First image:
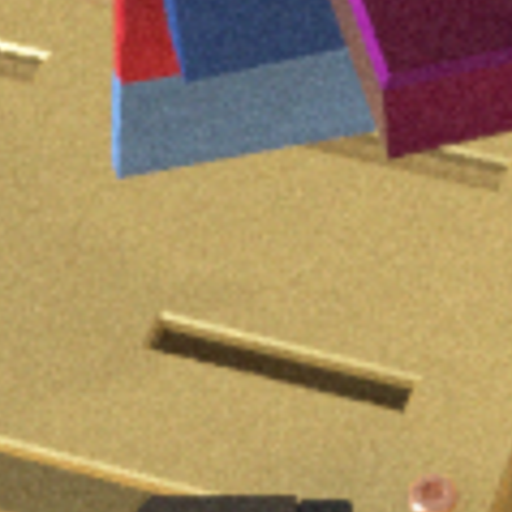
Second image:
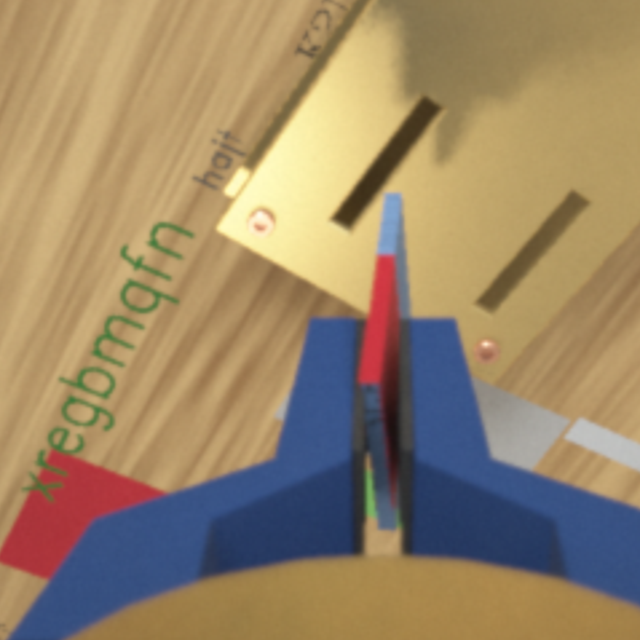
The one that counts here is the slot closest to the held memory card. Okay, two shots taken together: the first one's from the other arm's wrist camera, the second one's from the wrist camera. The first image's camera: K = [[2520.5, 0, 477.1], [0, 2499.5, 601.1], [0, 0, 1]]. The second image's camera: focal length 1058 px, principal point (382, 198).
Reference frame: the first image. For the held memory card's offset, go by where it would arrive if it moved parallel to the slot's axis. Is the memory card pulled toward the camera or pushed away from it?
pushed
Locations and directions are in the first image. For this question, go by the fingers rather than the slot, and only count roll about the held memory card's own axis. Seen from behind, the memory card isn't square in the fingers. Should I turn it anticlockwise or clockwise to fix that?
clockwise
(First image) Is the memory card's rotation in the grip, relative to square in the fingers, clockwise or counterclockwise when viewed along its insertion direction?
Counterclockwise
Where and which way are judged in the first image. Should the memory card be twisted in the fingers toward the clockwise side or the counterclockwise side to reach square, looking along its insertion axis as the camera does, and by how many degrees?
the clockwise side, 4 degrees
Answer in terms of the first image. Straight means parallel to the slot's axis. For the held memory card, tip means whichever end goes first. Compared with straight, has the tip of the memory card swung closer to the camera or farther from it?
farther
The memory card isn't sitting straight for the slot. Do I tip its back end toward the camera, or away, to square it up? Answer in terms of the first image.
Away
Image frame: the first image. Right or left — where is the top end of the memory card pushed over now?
It is pushed over to the right.
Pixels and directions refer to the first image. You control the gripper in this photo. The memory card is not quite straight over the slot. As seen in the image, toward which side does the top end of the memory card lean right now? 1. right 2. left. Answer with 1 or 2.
1
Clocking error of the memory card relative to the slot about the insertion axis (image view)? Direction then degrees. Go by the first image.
CCW 38 deg
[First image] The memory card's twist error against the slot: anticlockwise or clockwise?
The twist error is anticlockwise.
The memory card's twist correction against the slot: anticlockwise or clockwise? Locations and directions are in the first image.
The twist correction is clockwise.
